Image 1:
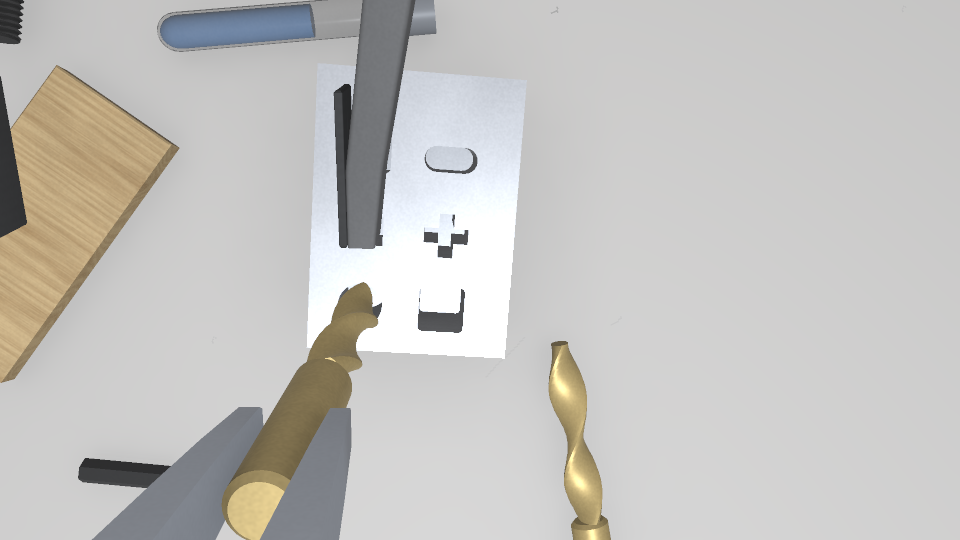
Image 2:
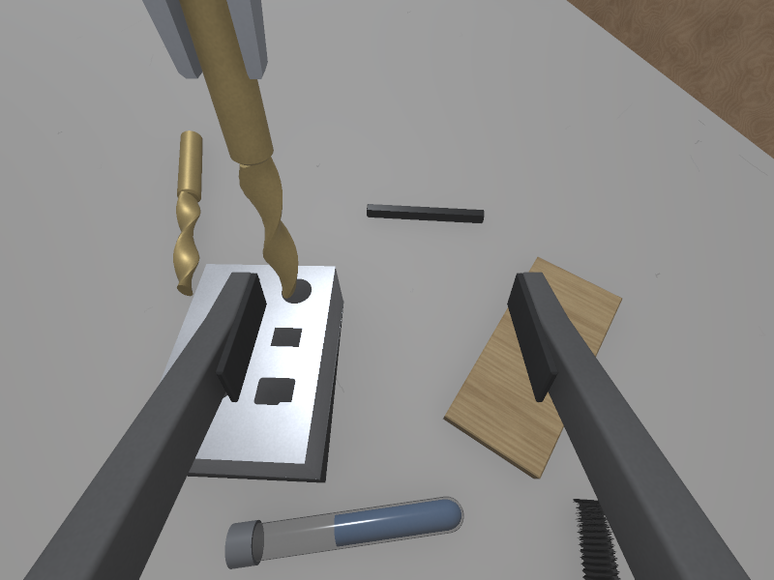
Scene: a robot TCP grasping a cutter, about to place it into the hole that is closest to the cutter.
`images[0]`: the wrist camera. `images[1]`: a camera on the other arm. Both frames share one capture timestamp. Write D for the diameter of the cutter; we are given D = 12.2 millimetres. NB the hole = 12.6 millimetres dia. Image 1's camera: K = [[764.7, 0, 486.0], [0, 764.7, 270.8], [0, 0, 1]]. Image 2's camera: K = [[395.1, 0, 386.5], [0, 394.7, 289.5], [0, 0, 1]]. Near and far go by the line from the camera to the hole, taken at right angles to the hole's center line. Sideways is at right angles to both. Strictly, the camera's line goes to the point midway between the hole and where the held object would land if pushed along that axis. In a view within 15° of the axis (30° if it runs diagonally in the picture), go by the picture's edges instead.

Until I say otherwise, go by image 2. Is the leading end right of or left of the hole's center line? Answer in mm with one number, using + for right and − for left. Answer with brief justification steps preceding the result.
Leading end at (289, 286), hole at (296, 291)
Gap along the axis ≈ 5.9 mm
Pushed straight in, it lands at (292, 294)
Its miss has a component of 5.2 px left
Scale that way ≈ 2.45 px/mm
Offset = 5.2 / 2.45 = 2.1 mm
So: -2.1
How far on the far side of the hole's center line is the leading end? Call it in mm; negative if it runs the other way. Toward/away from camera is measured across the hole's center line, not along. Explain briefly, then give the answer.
Image 2: leading end at (289, 286), hole at (296, 291)
Image 1: leading end at (363, 302), hole at (359, 305)
Let g be the gap along the axis, d the offset away from image 2's camera, and s the offset to the right in image 2
s ≈ -2.1 mm
In image 2 it looks 2.7 mm out along the axis: 0.61 g + 0.79 d + 0.01 s = 2.7
In image 1 it looks 0.5 mm across the axis (right is positive): 0.76 d - 0.65 s = 0.5
Solving: g = 5.9 mm, d = -1.1 mm
So: -1.1
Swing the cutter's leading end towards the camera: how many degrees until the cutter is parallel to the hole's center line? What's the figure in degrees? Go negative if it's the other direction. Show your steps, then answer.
If it were straight, the cutter would be seen about 38° from end-on
It's seen about 42° from end-on
Its back end leans 42 - 38 = 4° away from the camera, so its leading end points towards the camera
So: -4
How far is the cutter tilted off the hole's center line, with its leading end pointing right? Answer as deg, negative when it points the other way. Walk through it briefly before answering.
Leading end at (289, 286)
50 mm back along its center line: (260, 181)
If it were straight, that would be at (249, 190)
The difference has a component of 13.2 px right
At about 3.39 px/mm, that's 13.2 / 3.39 = 3.9 mm
Its back end leans asin(3.9 / 50) = 4° that way, so its leading end points left
So: -4
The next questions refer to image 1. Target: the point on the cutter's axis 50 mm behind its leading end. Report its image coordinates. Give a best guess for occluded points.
(331, 368)
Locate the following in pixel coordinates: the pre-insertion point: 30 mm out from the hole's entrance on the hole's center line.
(348, 329)
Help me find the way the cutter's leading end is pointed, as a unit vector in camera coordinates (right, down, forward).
[-0.02, -0.25, 0.97]
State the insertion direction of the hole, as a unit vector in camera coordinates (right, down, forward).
[-0.07, -0.16, 0.98]
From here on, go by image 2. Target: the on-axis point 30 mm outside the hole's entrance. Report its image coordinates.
(277, 243)
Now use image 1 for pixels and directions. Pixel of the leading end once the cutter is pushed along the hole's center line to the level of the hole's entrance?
(364, 298)
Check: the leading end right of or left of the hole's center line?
right
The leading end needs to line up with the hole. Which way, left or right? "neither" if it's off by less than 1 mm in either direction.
left
